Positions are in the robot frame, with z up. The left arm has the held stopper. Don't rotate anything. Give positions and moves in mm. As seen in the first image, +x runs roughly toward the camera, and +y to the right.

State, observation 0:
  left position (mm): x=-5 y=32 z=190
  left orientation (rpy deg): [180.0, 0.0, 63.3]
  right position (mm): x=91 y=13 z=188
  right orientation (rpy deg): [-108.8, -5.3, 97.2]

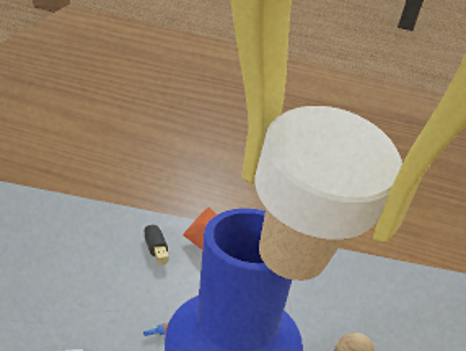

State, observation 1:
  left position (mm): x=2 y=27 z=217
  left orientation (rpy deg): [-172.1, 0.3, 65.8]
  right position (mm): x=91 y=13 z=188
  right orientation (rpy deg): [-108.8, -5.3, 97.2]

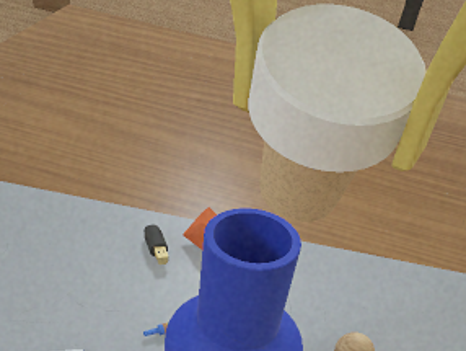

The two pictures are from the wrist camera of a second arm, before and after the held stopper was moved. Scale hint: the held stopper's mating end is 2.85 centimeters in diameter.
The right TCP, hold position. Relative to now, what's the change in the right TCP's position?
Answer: x=0 y=0 z=0
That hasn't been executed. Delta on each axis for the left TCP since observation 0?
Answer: x=7 y=-5 z=27
